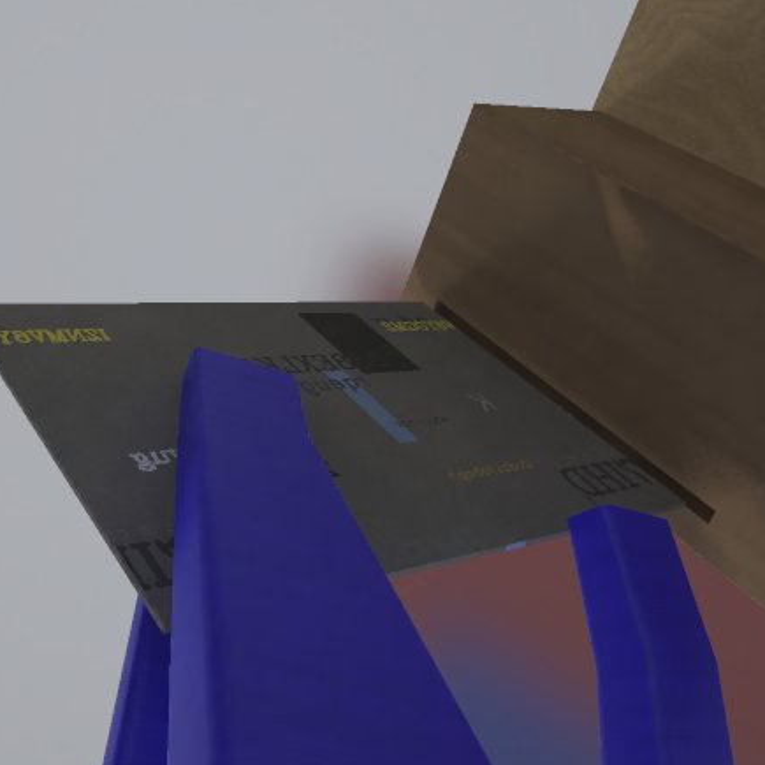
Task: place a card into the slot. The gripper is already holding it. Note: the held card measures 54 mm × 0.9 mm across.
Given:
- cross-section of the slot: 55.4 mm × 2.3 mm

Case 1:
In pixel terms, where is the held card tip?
(536, 391)

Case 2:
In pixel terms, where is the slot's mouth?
(555, 397)

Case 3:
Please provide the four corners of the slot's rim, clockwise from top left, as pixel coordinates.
(438, 300), (715, 510), (707, 523), (434, 311)

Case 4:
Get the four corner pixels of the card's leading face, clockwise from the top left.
(427, 305), (677, 495), (674, 500), (425, 309)

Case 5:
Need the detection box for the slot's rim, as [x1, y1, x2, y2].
[434, 300, 715, 523]

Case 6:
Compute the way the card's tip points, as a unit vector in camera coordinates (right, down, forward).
[0.81, 0.04, 0.59]

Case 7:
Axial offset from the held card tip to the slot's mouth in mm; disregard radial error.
1.5 mm

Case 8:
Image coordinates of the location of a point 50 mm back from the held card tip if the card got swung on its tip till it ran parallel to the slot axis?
(288, 438)

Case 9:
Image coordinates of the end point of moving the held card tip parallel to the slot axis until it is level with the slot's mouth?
(542, 390)

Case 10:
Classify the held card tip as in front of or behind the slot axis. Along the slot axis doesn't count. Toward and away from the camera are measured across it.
behind

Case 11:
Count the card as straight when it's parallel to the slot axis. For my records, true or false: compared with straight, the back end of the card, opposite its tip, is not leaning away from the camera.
True

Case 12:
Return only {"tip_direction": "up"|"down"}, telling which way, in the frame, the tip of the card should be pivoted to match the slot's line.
{"tip_direction": "up"}

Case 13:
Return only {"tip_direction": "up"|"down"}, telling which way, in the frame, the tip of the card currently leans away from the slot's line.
{"tip_direction": "down"}

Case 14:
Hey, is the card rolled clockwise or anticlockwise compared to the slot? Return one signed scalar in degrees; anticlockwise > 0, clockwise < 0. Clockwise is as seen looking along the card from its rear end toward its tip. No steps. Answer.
1

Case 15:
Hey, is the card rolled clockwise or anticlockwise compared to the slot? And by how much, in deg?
anticlockwise, 1°
